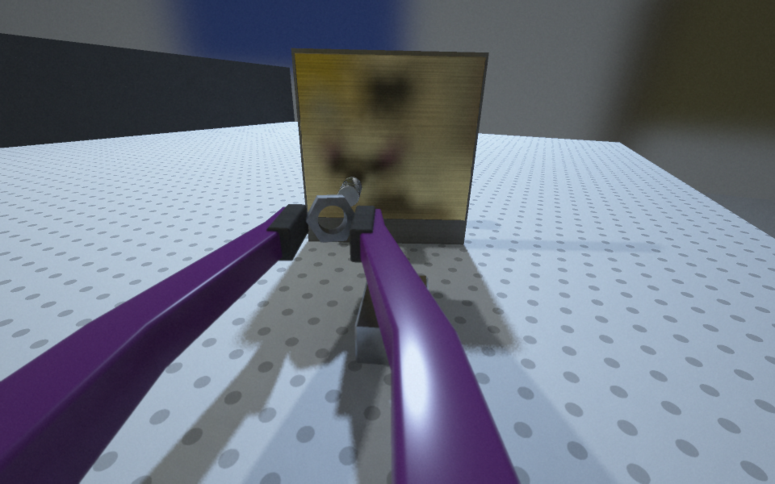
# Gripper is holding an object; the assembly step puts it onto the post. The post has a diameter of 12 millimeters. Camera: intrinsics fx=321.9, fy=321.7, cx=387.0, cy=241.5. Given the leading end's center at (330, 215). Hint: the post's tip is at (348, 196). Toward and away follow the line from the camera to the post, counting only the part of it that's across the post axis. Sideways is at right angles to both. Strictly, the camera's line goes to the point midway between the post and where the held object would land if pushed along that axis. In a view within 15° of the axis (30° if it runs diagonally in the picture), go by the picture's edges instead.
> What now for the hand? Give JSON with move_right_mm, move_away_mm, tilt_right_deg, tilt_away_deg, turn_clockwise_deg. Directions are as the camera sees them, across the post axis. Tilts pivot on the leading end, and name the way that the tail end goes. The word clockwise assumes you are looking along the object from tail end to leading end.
{"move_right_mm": 4.1, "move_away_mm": -2.2, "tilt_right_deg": -10, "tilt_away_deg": 15, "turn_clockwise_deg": 0}
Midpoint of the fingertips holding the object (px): (332, 219)
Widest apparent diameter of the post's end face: 21 px
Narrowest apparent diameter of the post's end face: 20 px
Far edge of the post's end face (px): (344, 205)
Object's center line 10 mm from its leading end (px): (332, 220)
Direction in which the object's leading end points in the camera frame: [-0.26, -0.25, 0.93]
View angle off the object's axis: 12°
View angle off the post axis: 18°
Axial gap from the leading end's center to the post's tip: 29.7 mm
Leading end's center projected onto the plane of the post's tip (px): (339, 197)
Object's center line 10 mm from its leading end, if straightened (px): (326, 223)
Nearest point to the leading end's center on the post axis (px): (340, 215)
